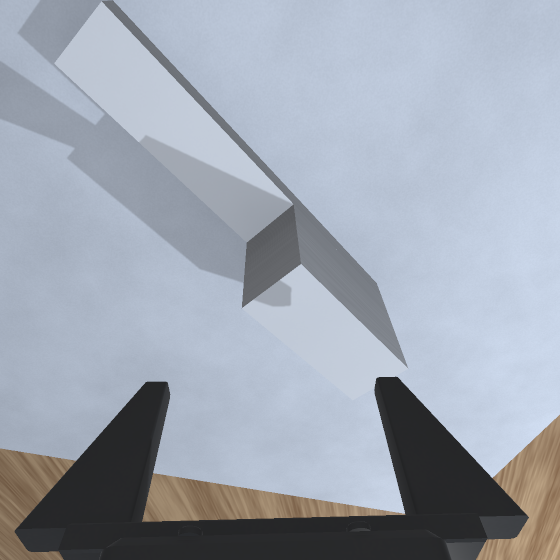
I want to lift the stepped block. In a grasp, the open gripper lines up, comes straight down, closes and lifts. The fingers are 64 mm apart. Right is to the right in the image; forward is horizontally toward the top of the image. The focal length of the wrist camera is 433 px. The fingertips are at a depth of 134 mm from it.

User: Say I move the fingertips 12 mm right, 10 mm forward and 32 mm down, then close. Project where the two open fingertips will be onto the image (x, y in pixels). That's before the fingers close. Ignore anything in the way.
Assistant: [216, 300] and [394, 297]

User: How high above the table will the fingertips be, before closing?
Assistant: 52 mm

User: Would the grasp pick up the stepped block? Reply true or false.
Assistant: false
